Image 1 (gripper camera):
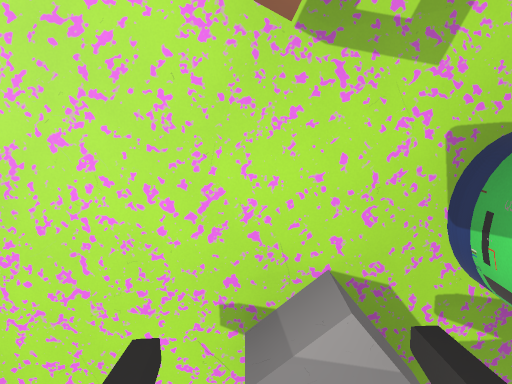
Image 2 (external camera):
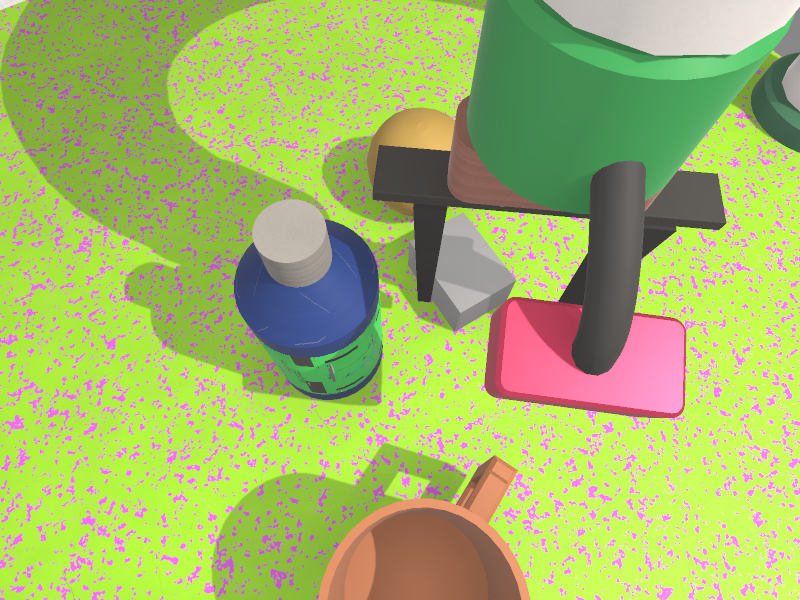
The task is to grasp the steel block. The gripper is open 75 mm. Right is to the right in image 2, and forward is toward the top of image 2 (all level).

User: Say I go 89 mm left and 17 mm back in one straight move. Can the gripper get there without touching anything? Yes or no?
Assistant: No
